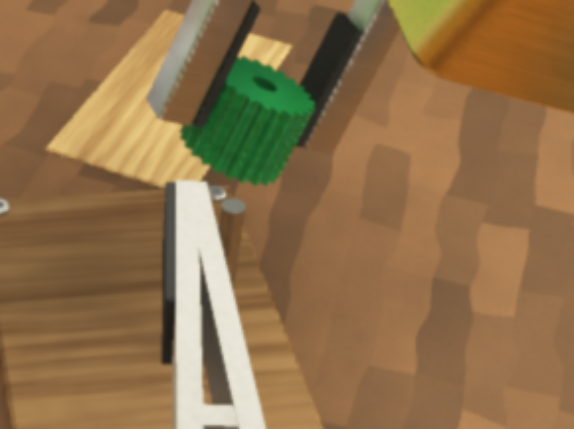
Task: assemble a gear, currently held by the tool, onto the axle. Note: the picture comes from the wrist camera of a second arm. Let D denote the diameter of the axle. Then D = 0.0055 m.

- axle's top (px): (233, 205)
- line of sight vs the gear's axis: 66 degrees
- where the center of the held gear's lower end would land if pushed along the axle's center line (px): (221, 213)
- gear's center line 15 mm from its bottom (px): (257, 98)
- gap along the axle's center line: 17 mm
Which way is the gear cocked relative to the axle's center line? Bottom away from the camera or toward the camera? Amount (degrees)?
toward, 11 degrees
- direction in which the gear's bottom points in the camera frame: [-0.38, 0.84, 0.39]
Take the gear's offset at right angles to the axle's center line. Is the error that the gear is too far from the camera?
No
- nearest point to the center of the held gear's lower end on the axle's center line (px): (241, 146)
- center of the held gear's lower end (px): (229, 153)
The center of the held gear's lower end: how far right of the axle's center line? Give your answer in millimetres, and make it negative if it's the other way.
-3
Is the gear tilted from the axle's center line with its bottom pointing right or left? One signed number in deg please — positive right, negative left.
-17
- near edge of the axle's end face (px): (232, 213)
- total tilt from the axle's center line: 20 degrees
